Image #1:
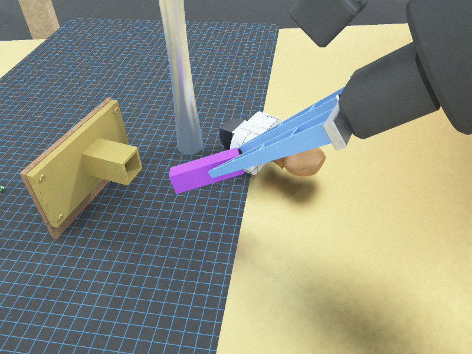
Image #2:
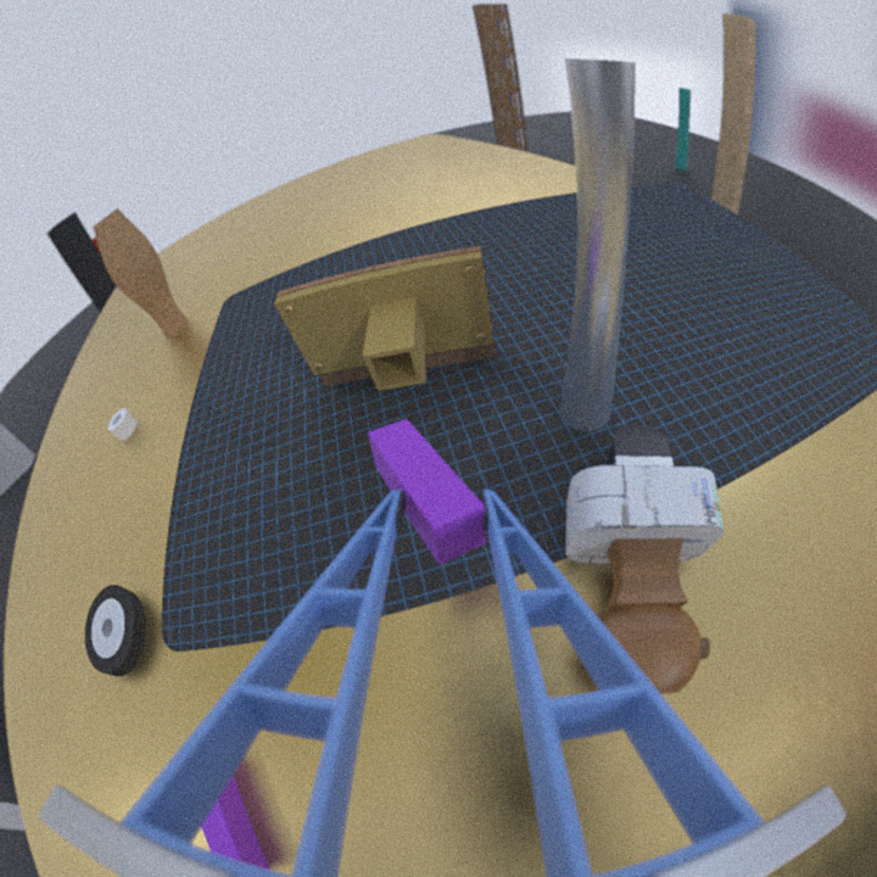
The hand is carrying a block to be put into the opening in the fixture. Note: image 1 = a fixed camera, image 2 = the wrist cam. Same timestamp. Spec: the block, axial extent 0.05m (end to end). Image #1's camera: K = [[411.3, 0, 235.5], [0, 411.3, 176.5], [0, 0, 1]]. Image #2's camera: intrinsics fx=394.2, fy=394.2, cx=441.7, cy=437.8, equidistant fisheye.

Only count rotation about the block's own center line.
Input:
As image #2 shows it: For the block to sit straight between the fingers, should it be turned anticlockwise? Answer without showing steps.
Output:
No
